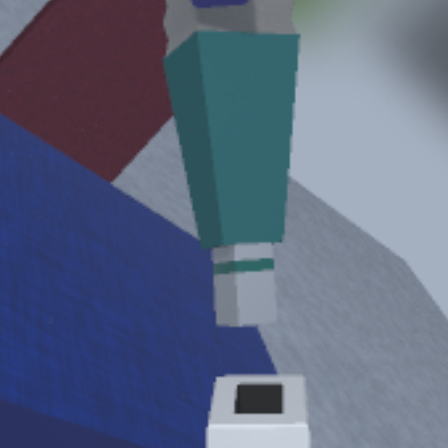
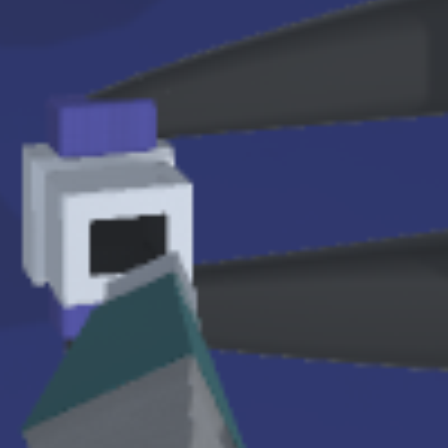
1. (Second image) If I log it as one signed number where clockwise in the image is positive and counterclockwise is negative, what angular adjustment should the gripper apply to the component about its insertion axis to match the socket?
25°
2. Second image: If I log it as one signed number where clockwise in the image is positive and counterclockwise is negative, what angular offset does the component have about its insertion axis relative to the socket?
-25°
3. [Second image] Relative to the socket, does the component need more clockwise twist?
Yes.
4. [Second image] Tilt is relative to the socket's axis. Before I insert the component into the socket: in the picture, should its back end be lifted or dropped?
Lifted
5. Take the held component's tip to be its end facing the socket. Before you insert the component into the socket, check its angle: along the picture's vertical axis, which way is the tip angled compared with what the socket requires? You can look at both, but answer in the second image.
Up
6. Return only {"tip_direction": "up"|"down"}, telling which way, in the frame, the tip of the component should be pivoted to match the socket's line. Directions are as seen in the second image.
{"tip_direction": "down"}
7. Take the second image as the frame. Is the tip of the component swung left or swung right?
It's swung right.
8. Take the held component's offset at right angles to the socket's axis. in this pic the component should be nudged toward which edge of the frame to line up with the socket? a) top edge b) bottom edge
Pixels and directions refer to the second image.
a
